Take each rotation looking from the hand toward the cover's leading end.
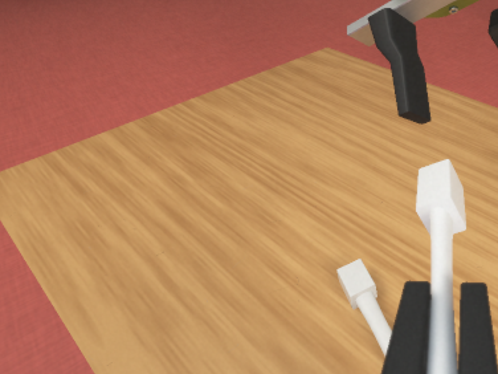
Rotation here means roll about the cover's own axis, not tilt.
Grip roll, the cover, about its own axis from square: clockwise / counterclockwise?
counterclockwise

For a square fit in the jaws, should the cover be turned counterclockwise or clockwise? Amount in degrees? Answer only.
21 degrees clockwise
